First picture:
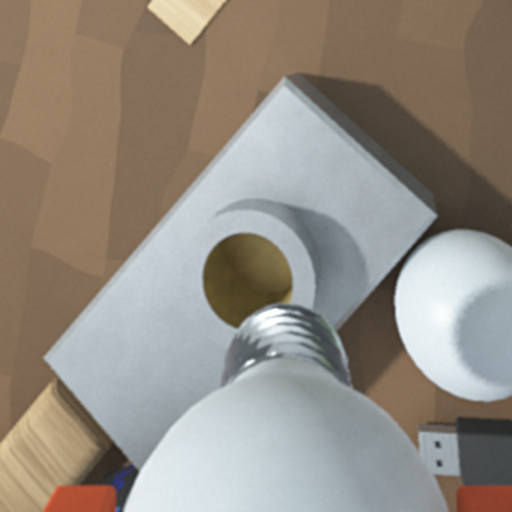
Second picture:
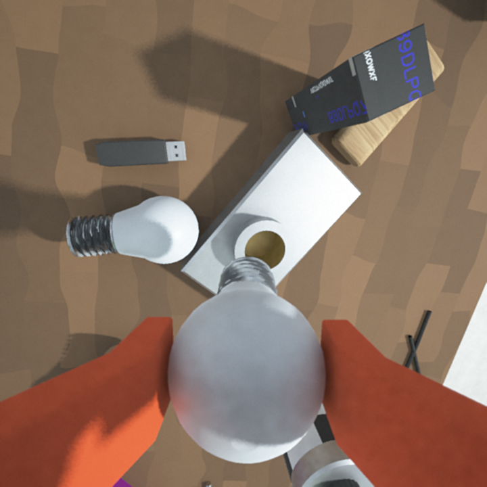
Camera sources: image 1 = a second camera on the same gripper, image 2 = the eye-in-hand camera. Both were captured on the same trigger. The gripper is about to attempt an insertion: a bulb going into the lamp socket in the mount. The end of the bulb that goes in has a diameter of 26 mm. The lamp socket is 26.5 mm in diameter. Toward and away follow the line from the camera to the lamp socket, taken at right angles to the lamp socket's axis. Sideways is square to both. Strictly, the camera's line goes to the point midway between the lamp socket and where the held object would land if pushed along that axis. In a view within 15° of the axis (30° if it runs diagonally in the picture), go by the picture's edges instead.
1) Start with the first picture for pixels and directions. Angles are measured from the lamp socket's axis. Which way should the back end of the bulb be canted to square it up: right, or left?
It should be canted left.

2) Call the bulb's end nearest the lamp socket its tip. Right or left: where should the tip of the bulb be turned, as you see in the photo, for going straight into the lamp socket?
right

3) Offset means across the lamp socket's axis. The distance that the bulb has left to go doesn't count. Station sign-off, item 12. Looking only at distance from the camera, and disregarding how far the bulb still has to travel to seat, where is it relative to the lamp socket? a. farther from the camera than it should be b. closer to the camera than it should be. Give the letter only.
b

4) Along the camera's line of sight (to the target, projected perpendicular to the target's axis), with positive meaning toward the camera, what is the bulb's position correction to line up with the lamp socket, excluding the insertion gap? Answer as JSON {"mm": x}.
{"mm": -9}

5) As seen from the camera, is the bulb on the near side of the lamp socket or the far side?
near

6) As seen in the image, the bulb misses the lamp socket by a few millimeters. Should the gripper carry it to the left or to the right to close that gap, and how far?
To the left, 17 mm

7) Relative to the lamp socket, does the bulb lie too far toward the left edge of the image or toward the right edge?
It lies too far toward the right edge.

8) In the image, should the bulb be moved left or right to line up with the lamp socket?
Left

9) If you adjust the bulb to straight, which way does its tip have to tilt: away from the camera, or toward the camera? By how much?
Toward the camera, 6 degrees

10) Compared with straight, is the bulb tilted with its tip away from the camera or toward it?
It's tilted with its tip away from the camera.

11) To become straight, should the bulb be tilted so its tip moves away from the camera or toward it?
It should be tilted so its tip moves toward the camera.
